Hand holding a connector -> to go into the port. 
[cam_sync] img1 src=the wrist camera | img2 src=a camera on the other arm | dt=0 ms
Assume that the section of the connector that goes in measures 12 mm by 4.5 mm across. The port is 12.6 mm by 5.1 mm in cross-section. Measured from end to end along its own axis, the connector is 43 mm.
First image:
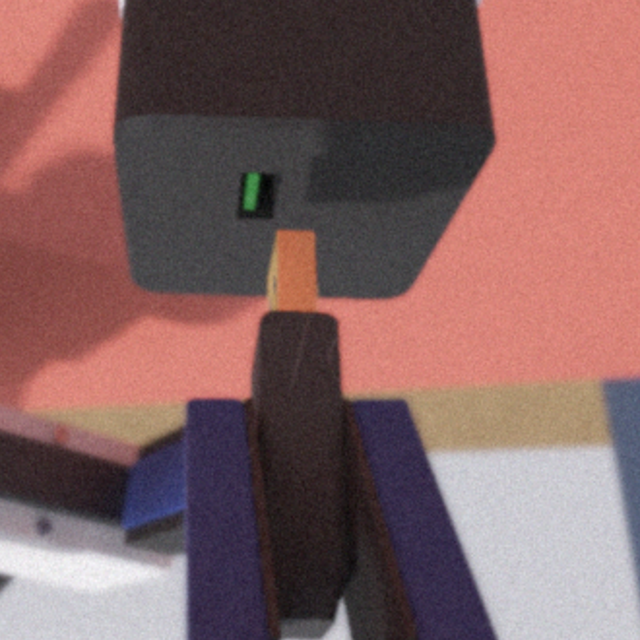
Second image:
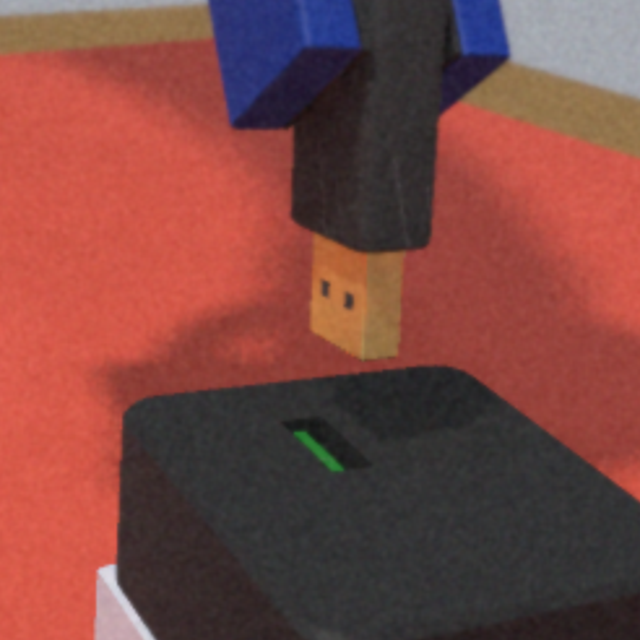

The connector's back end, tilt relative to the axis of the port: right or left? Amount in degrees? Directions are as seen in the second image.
left, 4 deg
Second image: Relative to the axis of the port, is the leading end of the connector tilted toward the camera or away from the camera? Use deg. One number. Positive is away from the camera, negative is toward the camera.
-5
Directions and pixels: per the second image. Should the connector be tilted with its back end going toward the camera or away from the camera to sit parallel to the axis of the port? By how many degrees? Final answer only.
toward, 5 deg
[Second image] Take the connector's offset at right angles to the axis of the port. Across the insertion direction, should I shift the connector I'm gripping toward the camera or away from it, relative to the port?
I should shift it toward the camera.
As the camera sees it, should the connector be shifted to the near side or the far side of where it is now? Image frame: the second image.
the near side
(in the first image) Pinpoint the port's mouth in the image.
(258, 197)
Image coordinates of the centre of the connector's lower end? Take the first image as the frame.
(290, 256)
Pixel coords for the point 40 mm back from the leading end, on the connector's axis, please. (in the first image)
(297, 595)
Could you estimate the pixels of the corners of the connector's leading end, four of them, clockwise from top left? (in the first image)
(276, 228), (314, 230), (302, 281), (268, 279)
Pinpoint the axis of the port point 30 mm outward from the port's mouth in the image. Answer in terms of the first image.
(258, 421)
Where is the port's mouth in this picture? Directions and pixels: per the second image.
(326, 443)
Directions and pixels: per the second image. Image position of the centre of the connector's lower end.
(353, 344)
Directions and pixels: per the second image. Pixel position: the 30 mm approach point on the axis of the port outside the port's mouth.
(357, 172)
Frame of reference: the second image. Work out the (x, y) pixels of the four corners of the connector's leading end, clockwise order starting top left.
(309, 331), (344, 327), (398, 357), (361, 362)
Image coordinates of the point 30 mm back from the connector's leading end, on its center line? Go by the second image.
(366, 57)
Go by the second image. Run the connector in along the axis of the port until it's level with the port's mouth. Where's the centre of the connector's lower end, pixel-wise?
(343, 426)
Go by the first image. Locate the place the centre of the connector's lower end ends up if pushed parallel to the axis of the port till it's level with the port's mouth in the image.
(289, 186)
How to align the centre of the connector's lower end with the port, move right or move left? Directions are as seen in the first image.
left
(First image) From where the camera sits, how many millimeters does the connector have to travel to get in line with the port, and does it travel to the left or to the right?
4.0 mm, to the left
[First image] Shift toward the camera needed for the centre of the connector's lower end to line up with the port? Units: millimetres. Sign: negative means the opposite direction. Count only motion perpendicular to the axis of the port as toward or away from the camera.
-2.8
